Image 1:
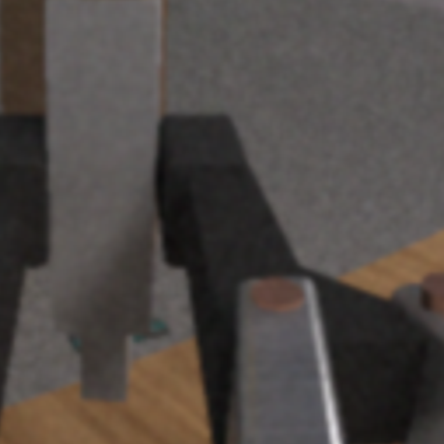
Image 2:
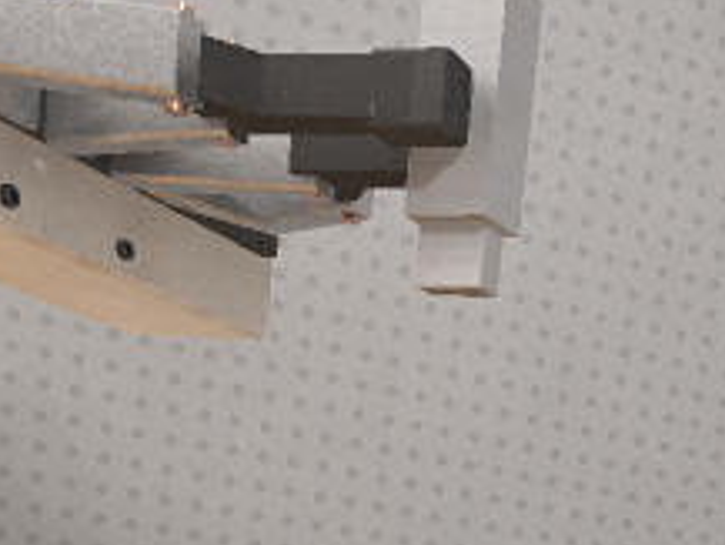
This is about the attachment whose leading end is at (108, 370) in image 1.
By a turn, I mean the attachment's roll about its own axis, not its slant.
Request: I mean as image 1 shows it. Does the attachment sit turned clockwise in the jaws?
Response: Yes
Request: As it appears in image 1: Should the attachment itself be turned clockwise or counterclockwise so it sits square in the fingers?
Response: Counterclockwise
